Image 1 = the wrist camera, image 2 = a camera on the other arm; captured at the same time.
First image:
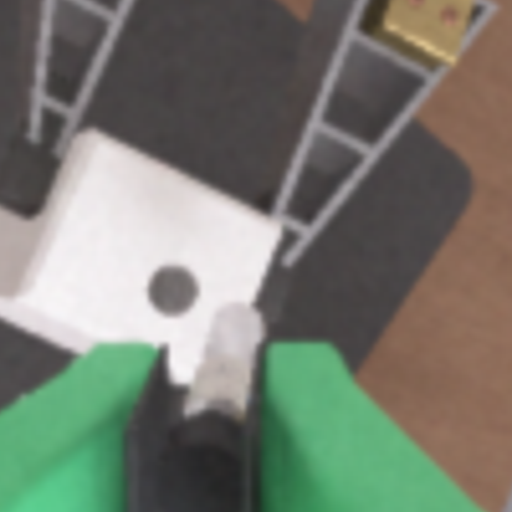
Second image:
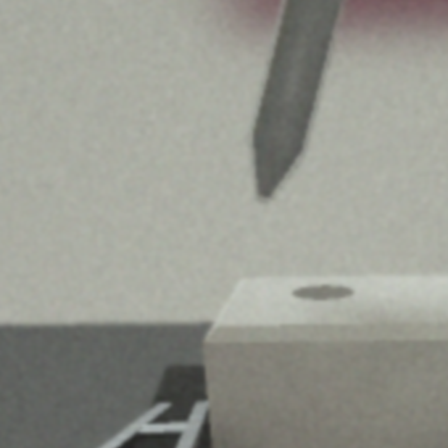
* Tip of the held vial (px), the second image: (262, 201)
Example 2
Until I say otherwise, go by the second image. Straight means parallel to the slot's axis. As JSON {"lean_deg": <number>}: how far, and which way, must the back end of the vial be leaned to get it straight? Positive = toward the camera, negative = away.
{"lean_deg": 19}
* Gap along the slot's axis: 13 mm
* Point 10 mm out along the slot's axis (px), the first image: (191, 290)
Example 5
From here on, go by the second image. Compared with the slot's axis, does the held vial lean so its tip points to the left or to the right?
Left
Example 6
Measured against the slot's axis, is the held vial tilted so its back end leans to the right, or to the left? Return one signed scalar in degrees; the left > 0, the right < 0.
-17
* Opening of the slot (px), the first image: (173, 290)
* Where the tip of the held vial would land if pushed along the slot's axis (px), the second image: (267, 291)
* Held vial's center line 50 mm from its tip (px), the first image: (221, 396)
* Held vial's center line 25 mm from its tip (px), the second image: (307, 27)
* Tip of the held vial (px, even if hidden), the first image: (238, 318)
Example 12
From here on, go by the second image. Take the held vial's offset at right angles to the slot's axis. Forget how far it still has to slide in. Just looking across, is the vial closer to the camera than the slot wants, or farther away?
farther away
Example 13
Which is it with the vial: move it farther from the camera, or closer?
Move it closer to the camera, 2 mm.
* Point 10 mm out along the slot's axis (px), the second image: (320, 222)
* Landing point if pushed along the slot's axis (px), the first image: (212, 316)
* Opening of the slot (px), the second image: (322, 292)
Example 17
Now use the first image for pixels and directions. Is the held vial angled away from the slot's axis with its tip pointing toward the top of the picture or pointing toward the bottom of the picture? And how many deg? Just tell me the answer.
Up, 12°
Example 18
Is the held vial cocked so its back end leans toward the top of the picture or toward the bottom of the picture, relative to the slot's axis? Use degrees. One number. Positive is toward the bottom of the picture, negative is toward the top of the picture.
12
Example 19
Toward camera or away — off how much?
7 mm away from the camera.
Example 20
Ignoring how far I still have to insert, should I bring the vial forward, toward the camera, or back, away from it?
I should bring it forward.
